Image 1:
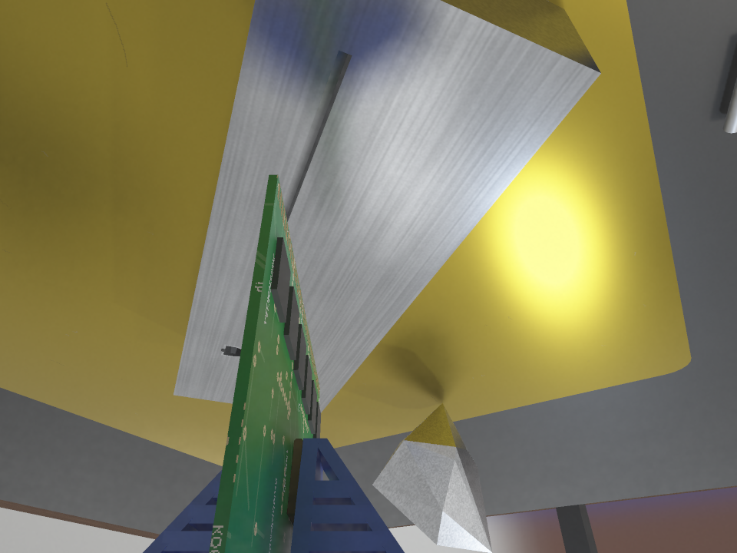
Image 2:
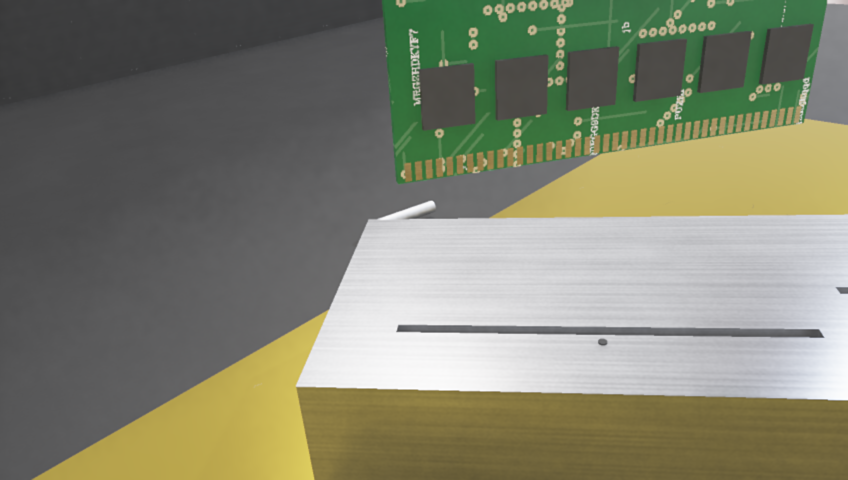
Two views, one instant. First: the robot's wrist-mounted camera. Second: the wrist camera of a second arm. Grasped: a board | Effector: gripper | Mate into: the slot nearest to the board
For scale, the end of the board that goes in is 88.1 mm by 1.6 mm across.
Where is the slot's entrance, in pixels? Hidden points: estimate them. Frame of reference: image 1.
[292, 193]
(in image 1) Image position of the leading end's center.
[302, 312]
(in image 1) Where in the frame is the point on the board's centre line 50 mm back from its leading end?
[284, 543]
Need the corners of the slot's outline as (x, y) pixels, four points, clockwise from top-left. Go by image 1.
[337, 53], [351, 58], [264, 281], [255, 279]
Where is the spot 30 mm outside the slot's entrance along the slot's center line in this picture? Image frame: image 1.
[281, 275]
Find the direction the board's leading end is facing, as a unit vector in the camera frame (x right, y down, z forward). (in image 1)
[-0.02, -0.80, 0.60]
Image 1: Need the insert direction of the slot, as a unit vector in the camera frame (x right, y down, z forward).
[-0.01, -0.79, 0.62]
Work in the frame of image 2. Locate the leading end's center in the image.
[612, 151]
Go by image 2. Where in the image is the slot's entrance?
[600, 330]
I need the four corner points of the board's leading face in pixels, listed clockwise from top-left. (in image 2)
[407, 180], [789, 122], [795, 124], [409, 183]
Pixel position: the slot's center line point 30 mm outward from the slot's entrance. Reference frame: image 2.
[607, 204]
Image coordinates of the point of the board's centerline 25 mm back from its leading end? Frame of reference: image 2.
[621, 21]
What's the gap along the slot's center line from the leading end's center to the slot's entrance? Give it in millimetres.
38.9 mm
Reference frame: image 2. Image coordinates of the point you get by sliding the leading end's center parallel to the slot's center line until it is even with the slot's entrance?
[603, 314]
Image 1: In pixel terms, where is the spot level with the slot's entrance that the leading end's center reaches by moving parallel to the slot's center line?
[312, 202]
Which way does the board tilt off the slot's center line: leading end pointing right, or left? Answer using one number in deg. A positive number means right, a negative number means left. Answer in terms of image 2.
-1
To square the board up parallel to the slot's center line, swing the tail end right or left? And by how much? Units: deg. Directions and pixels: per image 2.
left, 1°
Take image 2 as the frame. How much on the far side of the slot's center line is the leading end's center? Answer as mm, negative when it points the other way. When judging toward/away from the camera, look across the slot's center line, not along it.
6.4
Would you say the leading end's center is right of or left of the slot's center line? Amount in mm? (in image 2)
right, 0.4 mm
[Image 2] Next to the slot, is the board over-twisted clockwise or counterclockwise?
counterclockwise
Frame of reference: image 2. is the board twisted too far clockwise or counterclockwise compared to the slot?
counterclockwise
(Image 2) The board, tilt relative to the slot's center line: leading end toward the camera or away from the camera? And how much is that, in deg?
toward, 1°
